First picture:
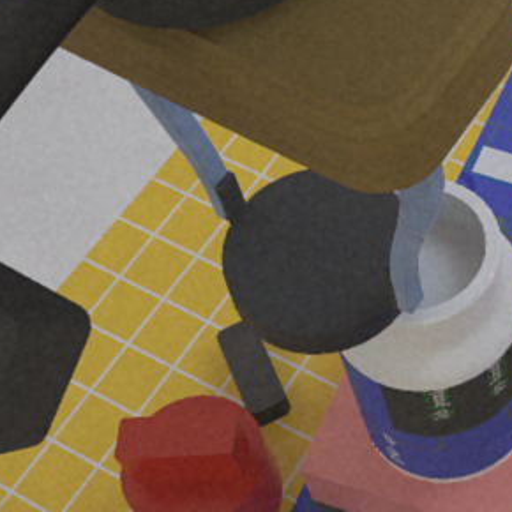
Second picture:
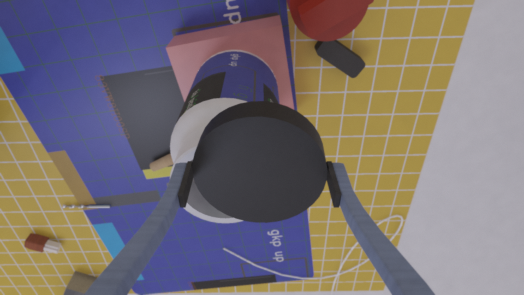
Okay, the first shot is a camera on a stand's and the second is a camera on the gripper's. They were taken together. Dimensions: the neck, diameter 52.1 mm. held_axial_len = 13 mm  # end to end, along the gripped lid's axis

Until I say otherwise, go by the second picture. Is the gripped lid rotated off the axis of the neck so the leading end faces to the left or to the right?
Right
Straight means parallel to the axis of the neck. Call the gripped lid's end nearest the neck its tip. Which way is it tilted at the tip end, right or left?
right
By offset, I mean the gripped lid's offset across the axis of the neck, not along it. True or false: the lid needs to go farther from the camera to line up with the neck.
True
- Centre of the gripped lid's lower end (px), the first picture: [324, 268]
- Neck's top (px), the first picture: [416, 247]
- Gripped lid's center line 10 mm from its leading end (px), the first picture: [320, 252]
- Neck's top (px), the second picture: [222, 187]
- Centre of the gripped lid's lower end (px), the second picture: [260, 157]
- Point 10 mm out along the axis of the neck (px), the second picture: [220, 201]
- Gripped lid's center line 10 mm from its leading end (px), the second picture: [259, 171]
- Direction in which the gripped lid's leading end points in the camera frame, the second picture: [0.05, -0.57, 0.82]
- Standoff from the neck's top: 4 mm
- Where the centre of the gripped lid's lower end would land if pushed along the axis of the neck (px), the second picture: [260, 152]
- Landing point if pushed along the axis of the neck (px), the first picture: [326, 275]
